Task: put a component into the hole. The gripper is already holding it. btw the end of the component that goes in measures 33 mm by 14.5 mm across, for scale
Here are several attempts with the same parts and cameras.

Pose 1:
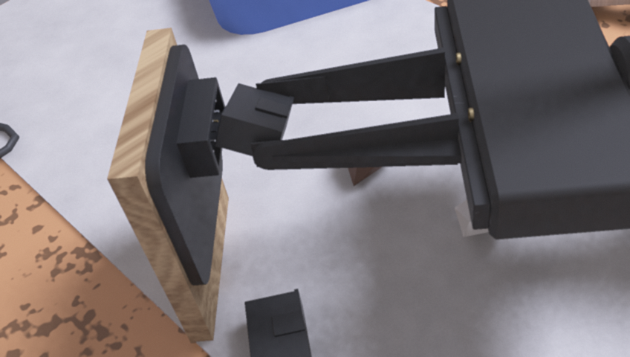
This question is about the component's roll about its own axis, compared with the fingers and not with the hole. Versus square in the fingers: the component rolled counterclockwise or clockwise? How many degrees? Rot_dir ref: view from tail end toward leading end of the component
15.7° clockwise

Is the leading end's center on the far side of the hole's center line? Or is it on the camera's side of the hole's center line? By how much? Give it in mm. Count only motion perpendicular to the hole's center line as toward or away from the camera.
1.5 mm to the far side

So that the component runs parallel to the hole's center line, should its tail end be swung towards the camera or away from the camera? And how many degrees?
5.4° towards
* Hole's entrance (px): (218, 125)
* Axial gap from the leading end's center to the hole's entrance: 3.8 mm

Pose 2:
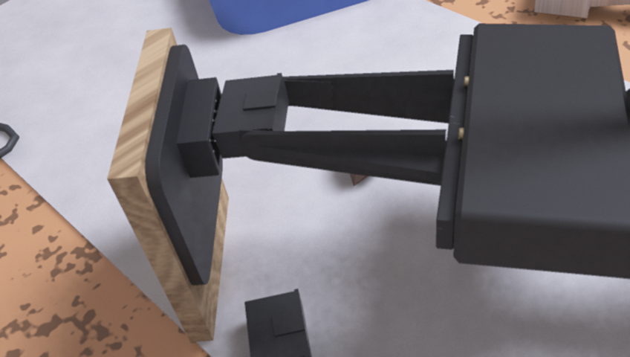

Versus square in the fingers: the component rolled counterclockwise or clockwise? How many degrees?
6.4° counterclockwise

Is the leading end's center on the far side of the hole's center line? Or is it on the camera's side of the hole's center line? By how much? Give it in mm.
3.5 mm to the far side

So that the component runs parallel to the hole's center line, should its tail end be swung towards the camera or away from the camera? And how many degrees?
5.3° away
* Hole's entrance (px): (218, 125)
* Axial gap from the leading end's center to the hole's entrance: 1.7 mm

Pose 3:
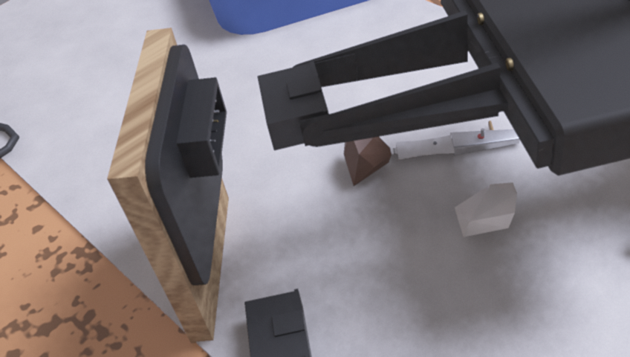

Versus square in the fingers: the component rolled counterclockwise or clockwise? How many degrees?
0.0°

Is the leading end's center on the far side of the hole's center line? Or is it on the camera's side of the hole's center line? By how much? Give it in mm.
4.1 mm to the far side

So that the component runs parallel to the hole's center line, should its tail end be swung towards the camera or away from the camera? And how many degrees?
6.9° towards
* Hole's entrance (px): (218, 125)
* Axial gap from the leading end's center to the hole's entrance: 19.5 mm

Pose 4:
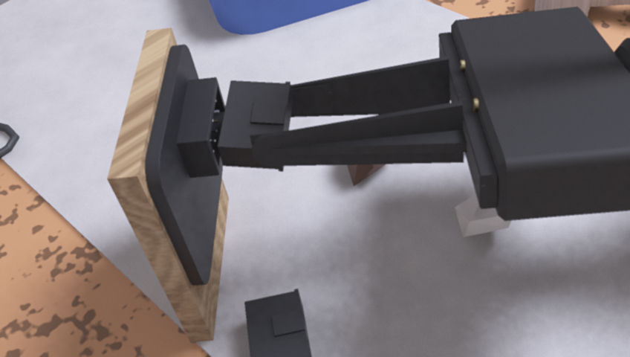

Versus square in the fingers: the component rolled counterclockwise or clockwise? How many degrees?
24.8° counterclockwise

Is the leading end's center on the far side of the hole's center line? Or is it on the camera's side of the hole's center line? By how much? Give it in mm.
2.6 mm to the camera's side

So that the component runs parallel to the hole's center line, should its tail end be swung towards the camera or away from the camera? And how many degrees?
0.2° towards
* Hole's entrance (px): (218, 125)
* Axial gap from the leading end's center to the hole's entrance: 4.2 mm

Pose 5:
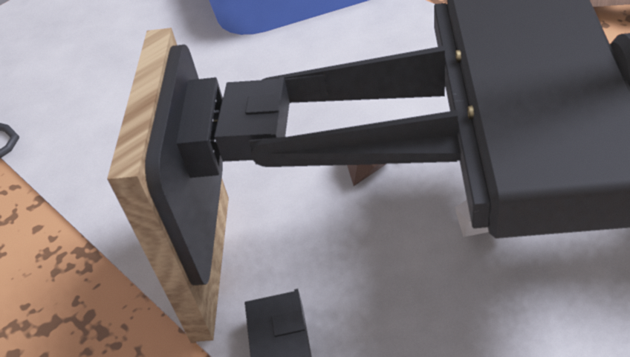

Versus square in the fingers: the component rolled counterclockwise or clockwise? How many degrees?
0.0°

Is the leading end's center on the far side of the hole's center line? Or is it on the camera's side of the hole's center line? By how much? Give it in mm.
1.7 mm to the far side

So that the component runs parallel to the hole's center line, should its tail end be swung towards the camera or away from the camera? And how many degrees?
2.8° away
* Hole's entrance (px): (218, 125)
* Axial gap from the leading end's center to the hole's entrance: 2.4 mm

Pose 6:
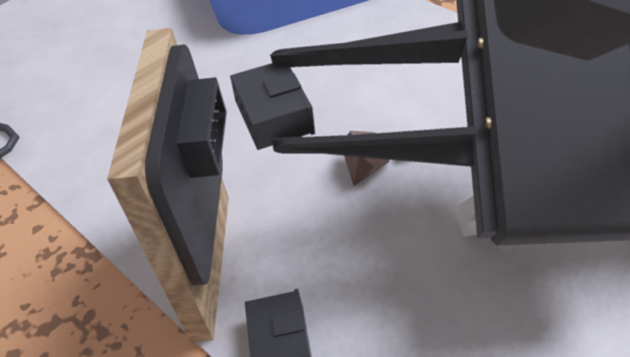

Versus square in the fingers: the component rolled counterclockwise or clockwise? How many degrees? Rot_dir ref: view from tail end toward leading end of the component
29.3° clockwise

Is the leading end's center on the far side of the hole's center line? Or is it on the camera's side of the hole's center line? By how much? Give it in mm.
0.8 mm to the camera's side

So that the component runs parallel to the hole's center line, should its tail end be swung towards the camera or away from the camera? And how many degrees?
17.2° towards
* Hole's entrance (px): (218, 125)
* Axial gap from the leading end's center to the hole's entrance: 11.1 mm

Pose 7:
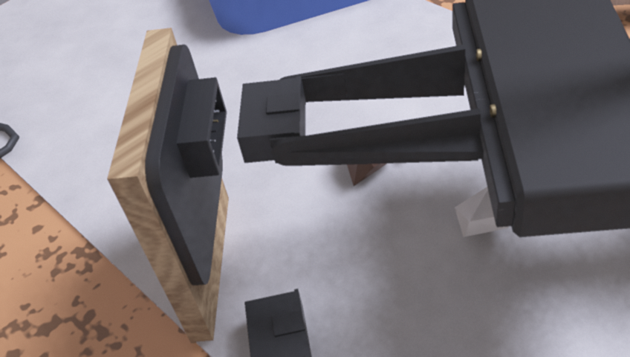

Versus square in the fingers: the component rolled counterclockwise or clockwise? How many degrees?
0.0°

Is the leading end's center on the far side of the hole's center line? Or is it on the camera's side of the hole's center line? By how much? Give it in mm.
0.0 mm

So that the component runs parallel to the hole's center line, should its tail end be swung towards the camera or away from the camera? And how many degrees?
0.0°
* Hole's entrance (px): (218, 125)
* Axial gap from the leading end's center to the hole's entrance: 10.5 mm

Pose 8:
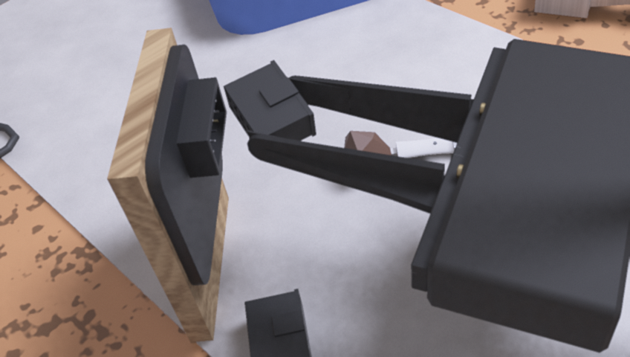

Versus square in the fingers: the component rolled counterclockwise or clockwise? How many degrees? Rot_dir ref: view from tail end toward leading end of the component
13.8° counterclockwise

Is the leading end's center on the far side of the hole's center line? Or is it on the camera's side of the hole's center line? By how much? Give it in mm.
3.0 mm to the far side

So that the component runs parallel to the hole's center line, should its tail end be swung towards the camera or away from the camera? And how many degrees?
20.5° towards
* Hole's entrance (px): (218, 125)
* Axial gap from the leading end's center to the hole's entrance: 9.9 mm
